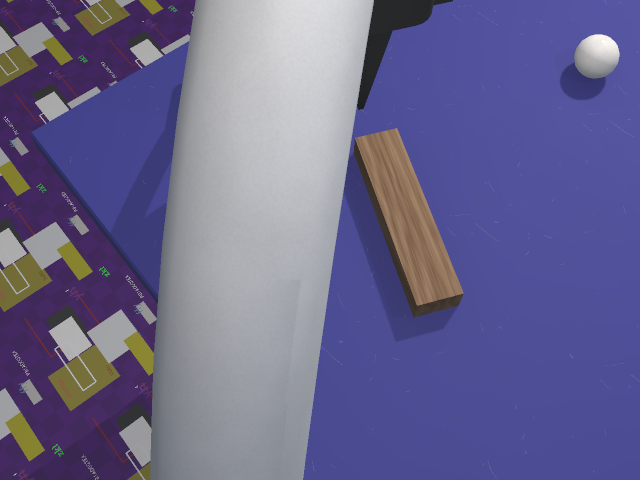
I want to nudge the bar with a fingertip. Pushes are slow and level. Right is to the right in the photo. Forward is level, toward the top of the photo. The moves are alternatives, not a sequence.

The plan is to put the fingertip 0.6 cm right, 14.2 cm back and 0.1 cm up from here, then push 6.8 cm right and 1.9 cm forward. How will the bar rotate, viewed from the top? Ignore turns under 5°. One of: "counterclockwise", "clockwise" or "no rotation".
counterclockwise

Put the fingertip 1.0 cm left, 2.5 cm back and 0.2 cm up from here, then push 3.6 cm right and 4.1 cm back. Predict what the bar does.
It slides, and turns clockwise by about 5° (seen from above).
